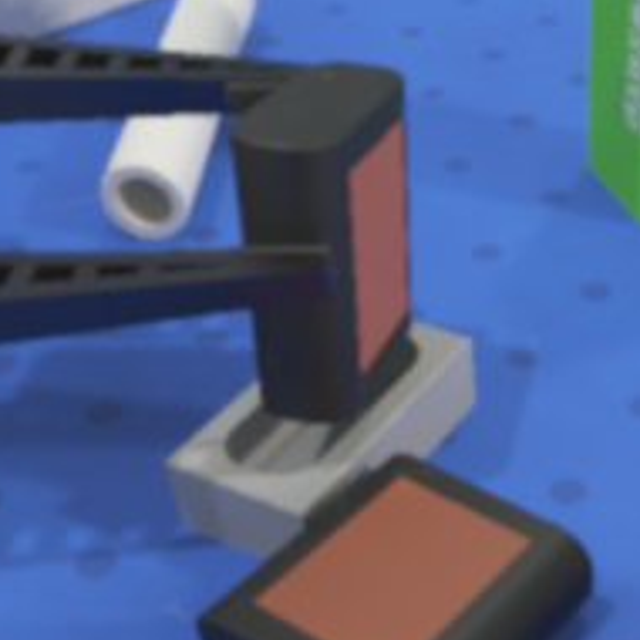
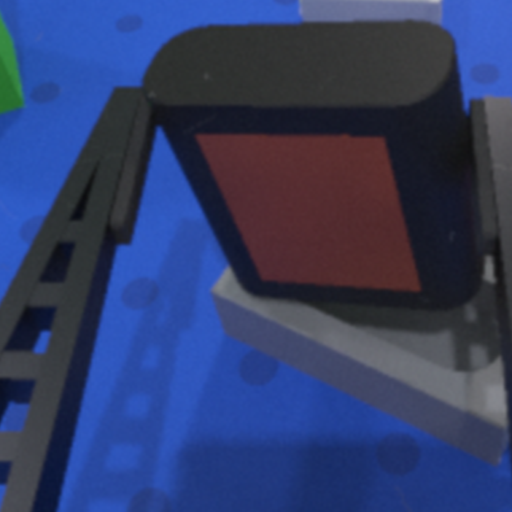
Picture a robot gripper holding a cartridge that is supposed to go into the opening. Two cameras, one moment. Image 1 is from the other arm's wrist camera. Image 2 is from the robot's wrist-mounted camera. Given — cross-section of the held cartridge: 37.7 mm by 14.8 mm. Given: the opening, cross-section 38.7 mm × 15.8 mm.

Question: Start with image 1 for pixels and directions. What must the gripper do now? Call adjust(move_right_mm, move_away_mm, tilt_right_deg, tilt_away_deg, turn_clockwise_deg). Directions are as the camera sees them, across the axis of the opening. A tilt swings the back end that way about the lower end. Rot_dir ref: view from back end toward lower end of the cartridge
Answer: adjust(-3.1, -3.4, -5, -7, 16)
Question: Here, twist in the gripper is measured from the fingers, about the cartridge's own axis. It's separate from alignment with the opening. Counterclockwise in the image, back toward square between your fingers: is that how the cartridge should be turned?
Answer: Yes
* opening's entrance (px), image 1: (326, 395)
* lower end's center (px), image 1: (340, 362)
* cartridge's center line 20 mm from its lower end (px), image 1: (332, 238)
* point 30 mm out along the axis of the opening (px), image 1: (292, 219)
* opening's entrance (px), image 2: (385, 287)
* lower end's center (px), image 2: (357, 263)
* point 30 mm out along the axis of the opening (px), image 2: (379, 156)
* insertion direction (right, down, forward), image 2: [0.06, 0.67, 0.74]
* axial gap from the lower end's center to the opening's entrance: 3.3 mm
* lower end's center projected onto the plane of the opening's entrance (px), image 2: (358, 275)
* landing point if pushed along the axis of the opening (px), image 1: (343, 379)
